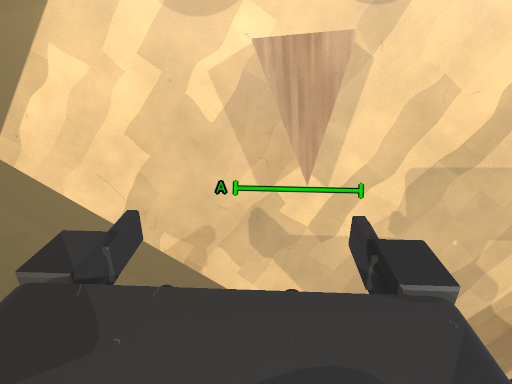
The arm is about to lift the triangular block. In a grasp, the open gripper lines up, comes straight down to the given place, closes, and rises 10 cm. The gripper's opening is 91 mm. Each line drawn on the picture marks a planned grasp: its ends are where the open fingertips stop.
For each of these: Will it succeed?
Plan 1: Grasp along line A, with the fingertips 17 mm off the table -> No
